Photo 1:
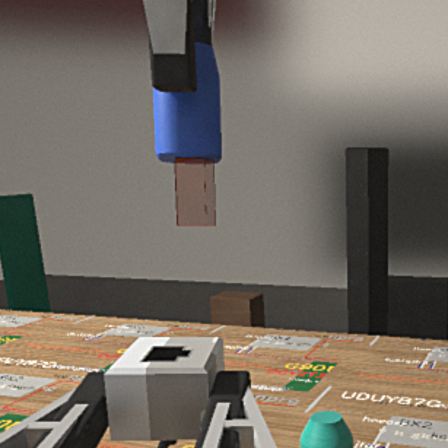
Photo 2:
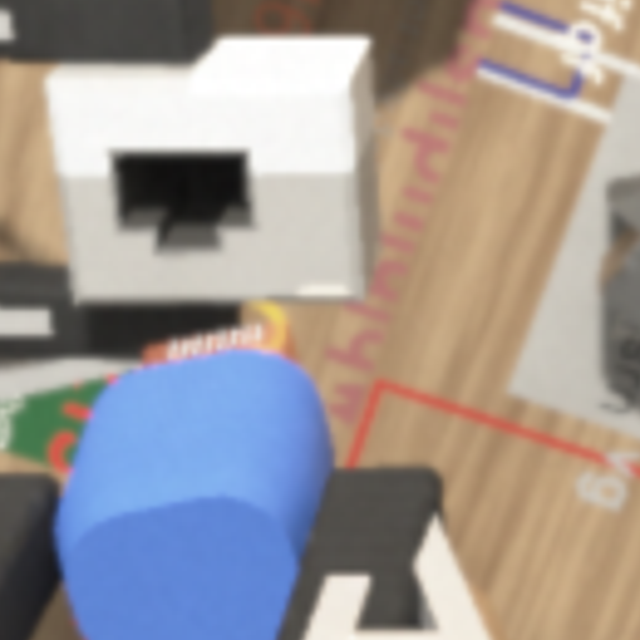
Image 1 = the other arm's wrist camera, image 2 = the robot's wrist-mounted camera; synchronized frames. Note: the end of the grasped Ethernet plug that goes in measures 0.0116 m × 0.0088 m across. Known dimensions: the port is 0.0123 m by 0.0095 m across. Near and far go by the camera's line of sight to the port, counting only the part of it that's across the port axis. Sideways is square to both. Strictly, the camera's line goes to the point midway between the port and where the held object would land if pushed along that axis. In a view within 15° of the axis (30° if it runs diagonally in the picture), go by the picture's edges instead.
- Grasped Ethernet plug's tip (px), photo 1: (192, 226)
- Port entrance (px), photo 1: (164, 353)
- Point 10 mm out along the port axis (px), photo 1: (161, 312)
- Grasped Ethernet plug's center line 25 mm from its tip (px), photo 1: (187, 114)
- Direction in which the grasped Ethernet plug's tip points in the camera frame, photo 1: [-0.01, 0.98, 0.18]
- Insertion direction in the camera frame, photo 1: [-0.01, 0.96, 0.28]
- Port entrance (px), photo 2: (182, 190)
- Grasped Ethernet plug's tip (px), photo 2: (228, 368)
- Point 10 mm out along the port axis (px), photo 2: (160, 223)
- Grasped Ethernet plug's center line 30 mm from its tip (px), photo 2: (196, 528)
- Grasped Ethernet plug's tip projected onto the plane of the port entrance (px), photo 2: (281, 255)
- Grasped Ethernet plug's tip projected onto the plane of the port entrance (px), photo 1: (198, 343)

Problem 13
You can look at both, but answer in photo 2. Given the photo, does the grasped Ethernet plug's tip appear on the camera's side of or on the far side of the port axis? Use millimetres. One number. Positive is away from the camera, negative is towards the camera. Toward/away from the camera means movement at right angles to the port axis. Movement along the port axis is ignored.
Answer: +1.0

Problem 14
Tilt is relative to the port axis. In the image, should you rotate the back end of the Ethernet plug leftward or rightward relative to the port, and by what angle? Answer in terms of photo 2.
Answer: Leftward, 5°

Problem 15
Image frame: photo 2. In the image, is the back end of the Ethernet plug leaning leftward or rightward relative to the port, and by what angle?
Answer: Rightward, 5°

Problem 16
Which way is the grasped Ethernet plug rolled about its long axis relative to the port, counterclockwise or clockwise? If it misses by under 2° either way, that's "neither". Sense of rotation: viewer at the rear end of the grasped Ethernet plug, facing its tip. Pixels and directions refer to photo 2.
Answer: Counterclockwise

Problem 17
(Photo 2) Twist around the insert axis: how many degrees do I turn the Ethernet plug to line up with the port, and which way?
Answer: 10°, clockwise
